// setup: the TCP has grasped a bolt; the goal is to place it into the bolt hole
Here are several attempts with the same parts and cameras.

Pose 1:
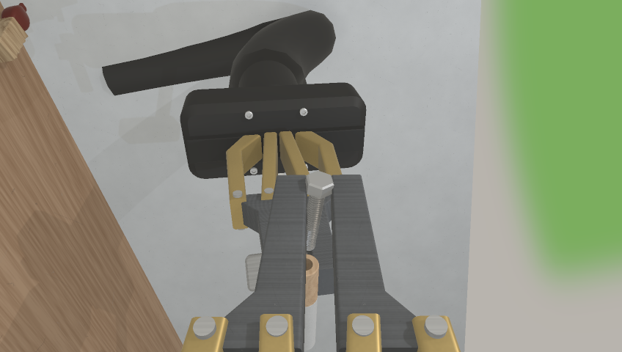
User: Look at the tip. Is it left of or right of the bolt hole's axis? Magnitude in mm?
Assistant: 0.9 mm right

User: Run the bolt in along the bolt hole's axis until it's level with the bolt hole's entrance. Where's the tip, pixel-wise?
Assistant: x=307, y=265

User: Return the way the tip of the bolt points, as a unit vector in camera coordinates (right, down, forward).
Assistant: [-0.13, 0.77, 0.63]

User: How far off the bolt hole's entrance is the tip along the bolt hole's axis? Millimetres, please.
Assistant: 10.8 mm

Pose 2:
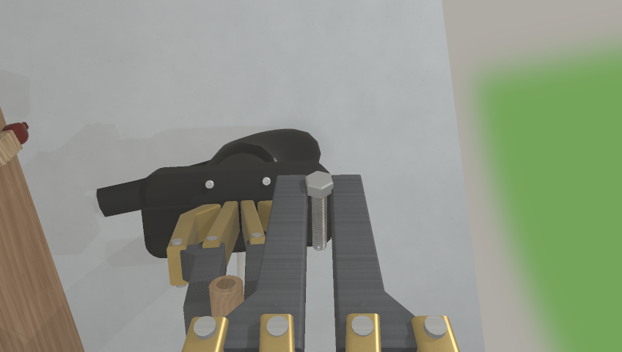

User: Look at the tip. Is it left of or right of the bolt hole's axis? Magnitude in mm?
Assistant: 30.6 mm right

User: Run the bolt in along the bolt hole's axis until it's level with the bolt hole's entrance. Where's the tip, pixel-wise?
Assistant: x=319, y=252

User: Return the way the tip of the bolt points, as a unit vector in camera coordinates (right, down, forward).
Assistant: [0.01, 0.77, 0.64]

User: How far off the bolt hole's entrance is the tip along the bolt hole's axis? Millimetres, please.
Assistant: 2.4 mm

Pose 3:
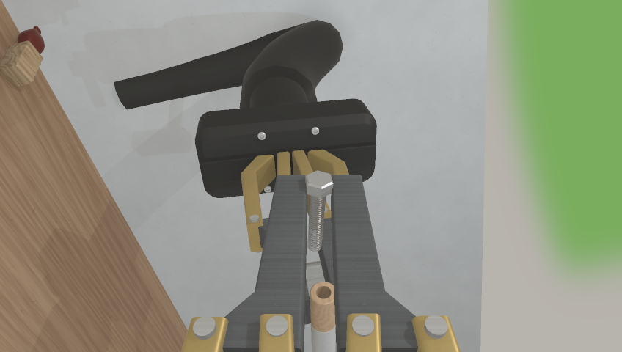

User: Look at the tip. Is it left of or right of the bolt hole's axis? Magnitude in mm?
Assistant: 3.1 mm left

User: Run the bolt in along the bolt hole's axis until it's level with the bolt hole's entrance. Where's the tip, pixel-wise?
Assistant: x=315, y=285

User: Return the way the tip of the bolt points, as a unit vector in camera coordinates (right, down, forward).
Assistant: [-0.05, 0.78, 0.62]

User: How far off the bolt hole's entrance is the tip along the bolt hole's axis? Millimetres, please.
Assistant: 22.2 mm

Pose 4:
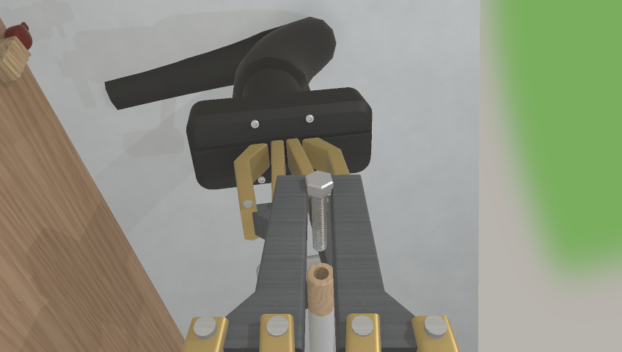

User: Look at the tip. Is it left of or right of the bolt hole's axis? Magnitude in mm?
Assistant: 0.4 mm left

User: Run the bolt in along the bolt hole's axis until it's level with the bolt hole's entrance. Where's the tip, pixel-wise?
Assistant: x=319, y=267

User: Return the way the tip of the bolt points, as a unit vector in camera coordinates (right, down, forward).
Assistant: [0.01, 0.78, 0.63]

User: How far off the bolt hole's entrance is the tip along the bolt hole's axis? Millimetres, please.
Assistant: 11.2 mm

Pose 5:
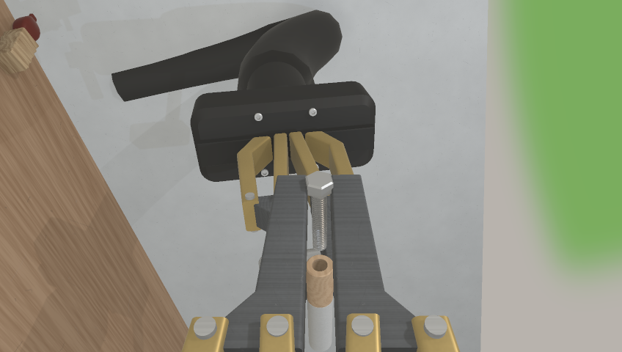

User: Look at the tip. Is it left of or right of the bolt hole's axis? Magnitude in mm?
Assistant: 0.0 mm

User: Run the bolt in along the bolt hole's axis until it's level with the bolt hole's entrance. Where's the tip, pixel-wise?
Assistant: x=319, y=265

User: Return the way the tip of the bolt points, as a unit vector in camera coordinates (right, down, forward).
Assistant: [0.01, 0.77, 0.64]

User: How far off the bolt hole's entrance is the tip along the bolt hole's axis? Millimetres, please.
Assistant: 10.4 mm

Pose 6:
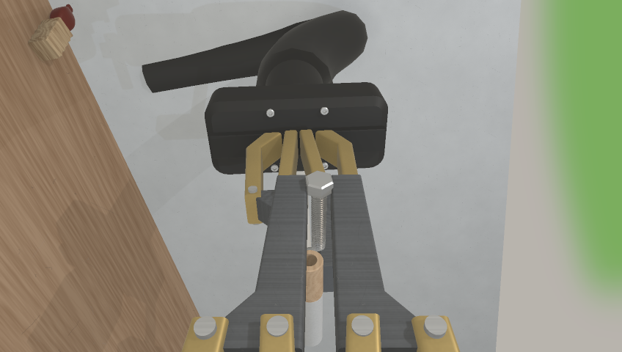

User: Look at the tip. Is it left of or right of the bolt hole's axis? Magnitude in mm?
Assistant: 3.2 mm right

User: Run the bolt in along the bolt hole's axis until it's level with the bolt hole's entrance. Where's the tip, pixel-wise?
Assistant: x=318, y=265

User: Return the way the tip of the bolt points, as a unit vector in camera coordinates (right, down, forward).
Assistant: [-0.01, 0.77, 0.63]

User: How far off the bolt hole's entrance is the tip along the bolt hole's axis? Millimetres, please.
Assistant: 10.8 mm

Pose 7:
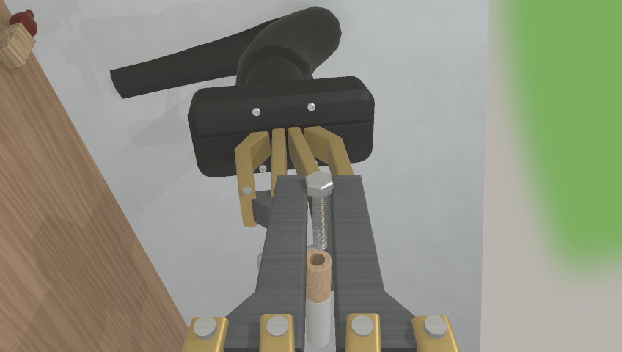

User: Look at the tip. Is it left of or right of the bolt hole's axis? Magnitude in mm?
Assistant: 1.2 mm right

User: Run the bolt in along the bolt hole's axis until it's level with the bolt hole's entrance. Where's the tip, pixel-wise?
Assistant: x=320, y=259

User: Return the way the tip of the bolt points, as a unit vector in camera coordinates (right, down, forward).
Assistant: [0.02, 0.77, 0.64]

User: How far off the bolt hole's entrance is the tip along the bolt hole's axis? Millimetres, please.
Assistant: 7.2 mm

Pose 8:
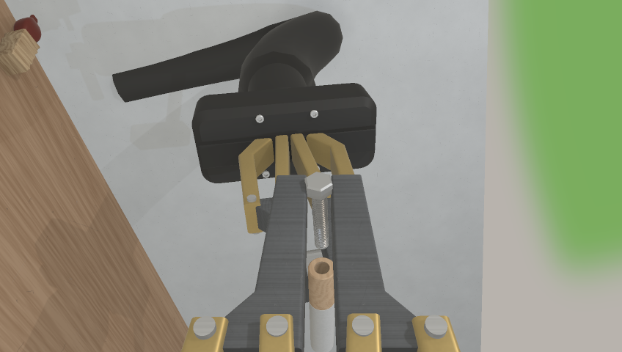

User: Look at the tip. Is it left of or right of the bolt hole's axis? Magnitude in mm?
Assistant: 0.0 mm

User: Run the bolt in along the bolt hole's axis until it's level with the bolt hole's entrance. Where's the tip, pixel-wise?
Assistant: x=321, y=264

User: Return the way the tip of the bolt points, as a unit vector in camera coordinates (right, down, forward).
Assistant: [0.04, 0.74, 0.67]

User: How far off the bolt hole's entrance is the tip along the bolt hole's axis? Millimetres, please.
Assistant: 11.4 mm
